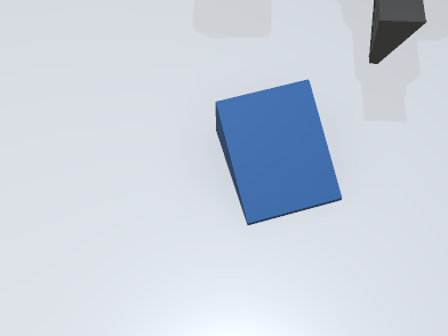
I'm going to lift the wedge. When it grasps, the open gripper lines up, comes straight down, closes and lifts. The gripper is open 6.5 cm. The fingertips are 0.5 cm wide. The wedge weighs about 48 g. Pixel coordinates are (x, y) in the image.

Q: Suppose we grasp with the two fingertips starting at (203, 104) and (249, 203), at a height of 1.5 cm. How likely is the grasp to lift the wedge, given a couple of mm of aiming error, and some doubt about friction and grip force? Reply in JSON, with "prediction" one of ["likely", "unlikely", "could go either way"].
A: {"prediction": "unlikely"}
